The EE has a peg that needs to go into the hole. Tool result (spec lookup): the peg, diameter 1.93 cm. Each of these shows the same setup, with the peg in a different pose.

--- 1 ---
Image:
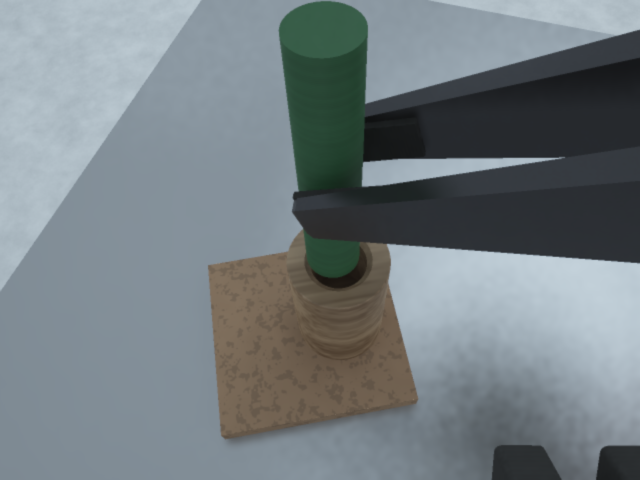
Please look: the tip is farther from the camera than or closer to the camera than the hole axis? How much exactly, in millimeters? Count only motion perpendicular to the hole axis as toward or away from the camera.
farther, 0.4 mm

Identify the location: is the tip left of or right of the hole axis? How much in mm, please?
left, 2.0 mm

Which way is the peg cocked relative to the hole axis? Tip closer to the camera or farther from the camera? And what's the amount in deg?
closer, 3°
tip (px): (332, 254)
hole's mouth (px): (338, 260)

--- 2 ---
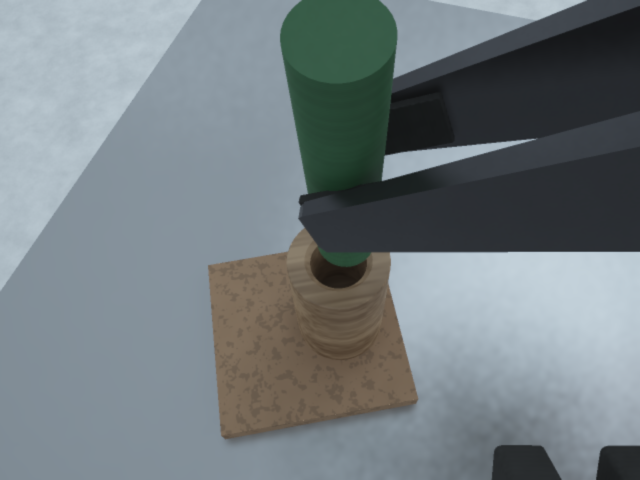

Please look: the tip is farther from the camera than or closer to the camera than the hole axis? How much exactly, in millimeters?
closer, 4.2 mm

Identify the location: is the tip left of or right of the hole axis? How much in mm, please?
right, 2.7 mm

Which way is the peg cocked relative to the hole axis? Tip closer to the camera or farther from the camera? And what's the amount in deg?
farther, 9°
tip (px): (345, 238)
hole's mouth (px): (338, 260)

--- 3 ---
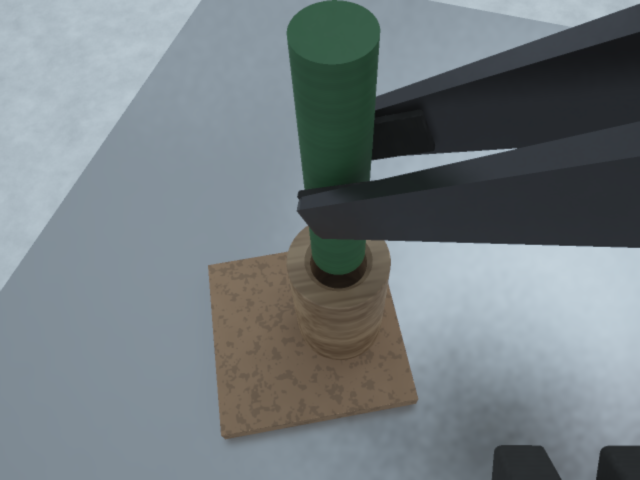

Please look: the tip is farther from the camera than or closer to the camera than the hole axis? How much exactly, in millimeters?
farther, 0.2 mm

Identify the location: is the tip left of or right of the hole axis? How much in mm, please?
0.0 mm

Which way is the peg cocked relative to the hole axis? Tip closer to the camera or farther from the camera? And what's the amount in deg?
0°
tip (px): (338, 250)
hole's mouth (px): (338, 260)

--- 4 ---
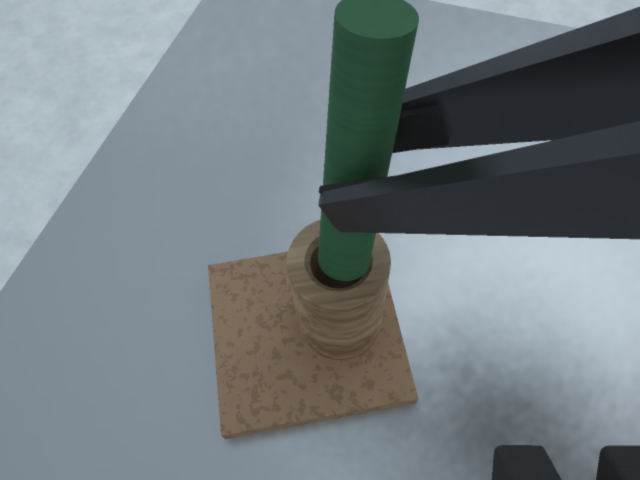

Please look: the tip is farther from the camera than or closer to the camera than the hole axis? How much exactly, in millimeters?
closer, 0.5 mm

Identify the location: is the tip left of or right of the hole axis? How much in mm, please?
right, 2.1 mm

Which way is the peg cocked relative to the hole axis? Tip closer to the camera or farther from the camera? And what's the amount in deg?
closer, 8°
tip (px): (344, 258)
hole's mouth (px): (338, 260)

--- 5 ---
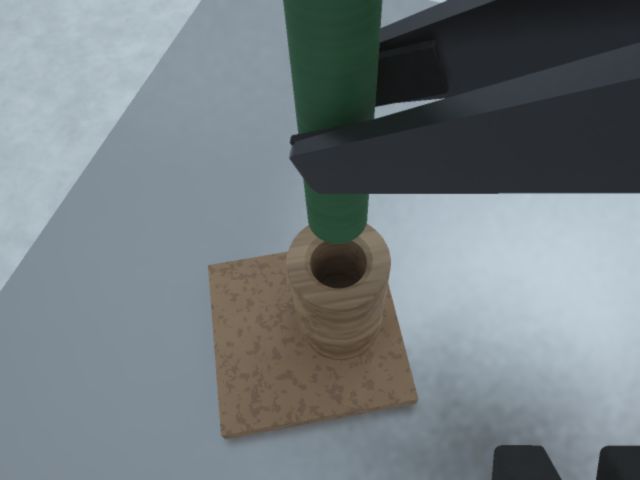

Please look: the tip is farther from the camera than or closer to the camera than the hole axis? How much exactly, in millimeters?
0.0 mm

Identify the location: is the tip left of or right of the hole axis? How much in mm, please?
0.0 mm

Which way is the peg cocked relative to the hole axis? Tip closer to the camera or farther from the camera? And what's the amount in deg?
0°
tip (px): (337, 217)
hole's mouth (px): (338, 260)

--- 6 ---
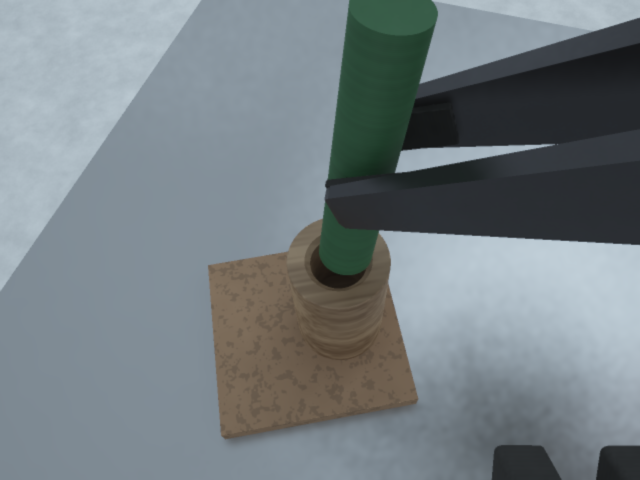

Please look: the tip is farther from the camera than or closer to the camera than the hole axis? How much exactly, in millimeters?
closer, 0.2 mm

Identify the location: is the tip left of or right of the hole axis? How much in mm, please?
right, 2.6 mm

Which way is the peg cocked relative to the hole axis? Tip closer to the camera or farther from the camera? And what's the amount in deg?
closer, 5°
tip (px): (345, 252)
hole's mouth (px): (338, 260)

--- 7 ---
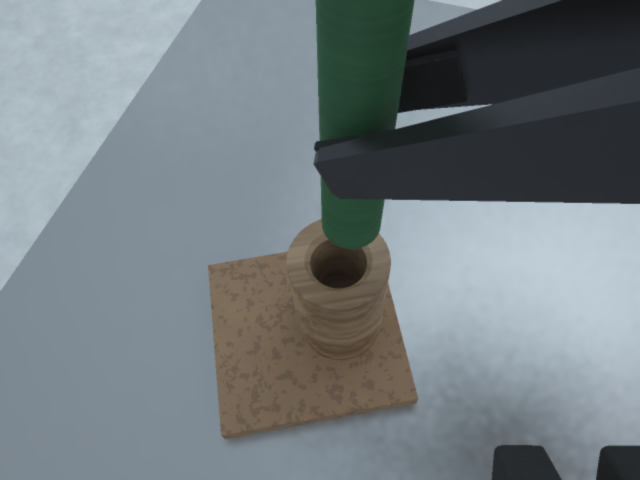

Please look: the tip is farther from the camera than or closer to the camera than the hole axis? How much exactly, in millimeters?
closer, 0.4 mm

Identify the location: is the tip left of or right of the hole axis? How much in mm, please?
right, 4.4 mm

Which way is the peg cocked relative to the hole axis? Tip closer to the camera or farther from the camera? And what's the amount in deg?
closer, 1°
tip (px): (351, 223)
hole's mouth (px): (338, 260)
